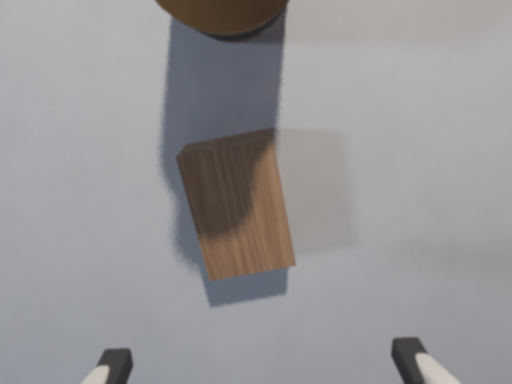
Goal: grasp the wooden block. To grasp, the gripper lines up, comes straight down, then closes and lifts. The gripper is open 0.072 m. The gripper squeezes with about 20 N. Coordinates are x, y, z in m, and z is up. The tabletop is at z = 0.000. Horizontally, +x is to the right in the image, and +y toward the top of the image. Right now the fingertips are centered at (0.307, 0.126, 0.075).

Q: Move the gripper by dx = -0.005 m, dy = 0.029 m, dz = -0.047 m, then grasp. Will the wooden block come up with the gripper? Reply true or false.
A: false

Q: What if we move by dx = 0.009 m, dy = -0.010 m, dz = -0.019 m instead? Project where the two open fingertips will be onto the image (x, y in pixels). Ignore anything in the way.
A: (178, 338) and (392, 330)

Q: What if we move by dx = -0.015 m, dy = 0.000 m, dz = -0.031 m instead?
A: (115, 293) and (318, 285)

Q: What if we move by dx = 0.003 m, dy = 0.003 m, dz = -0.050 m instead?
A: (177, 257) and (356, 250)

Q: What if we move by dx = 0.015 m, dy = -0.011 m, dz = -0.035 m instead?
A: (202, 311) and (393, 304)

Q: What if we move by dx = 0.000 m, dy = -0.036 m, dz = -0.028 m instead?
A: (164, 379) and (354, 372)

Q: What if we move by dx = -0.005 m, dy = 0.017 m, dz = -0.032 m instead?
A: (139, 249) and (348, 241)

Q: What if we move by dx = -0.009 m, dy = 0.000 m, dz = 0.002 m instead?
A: (97, 361) and (360, 351)
